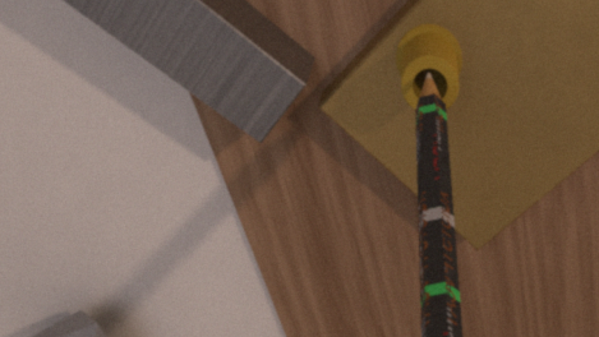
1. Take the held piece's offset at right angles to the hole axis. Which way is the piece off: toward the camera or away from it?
Toward the camera, 5.1 mm.
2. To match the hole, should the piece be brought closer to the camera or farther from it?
Farther
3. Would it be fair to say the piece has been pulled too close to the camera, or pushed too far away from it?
pulled
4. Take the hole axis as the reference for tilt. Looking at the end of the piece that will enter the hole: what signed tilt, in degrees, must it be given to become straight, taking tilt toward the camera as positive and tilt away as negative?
-11°
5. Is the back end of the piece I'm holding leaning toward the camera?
No.
